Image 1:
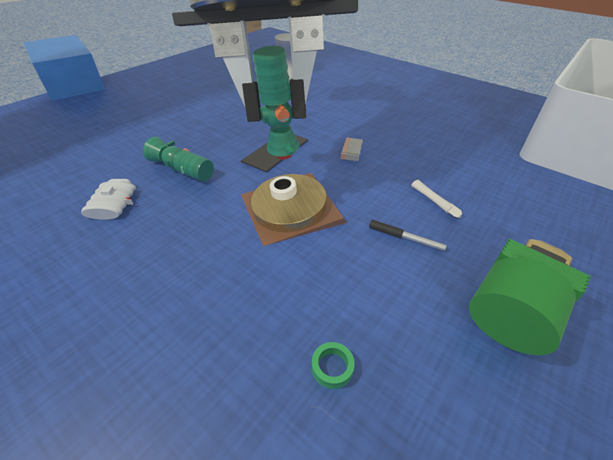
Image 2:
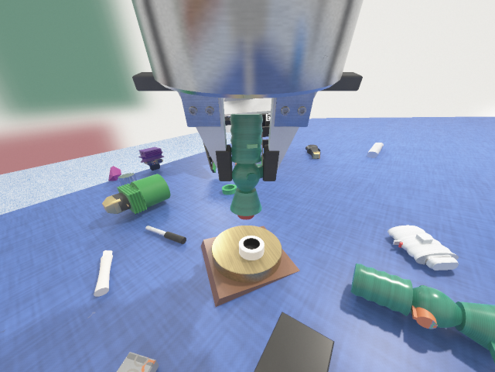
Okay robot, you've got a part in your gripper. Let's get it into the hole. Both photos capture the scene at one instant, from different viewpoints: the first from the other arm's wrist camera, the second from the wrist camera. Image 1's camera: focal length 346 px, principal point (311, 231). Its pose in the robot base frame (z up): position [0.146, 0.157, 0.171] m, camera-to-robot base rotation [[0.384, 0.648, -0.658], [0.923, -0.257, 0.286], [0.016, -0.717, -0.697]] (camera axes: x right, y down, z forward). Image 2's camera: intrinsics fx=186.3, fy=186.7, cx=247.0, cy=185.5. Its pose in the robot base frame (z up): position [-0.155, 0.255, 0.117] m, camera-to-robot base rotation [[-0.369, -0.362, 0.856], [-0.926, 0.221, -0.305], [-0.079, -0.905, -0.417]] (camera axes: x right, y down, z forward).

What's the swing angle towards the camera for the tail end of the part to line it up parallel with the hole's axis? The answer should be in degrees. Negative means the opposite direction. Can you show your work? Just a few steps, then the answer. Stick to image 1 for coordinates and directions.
If it were straight, the part would be seen about 57° from end-on
It's seen about 57° from end-on
Its tail end leans 57 - 57 = 0°
So: 0
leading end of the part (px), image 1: (284, 154)
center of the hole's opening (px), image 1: (282, 184)
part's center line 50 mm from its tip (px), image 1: (273, 81)
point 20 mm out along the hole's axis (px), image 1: (278, 161)
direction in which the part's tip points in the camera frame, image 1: [0.07, 0.69, 0.72]
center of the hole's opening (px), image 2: (251, 243)
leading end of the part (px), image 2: (245, 215)
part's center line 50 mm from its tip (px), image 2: (246, 143)
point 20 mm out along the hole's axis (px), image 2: (252, 220)
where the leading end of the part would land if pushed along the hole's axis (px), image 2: (245, 243)
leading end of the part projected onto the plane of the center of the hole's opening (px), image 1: (288, 183)
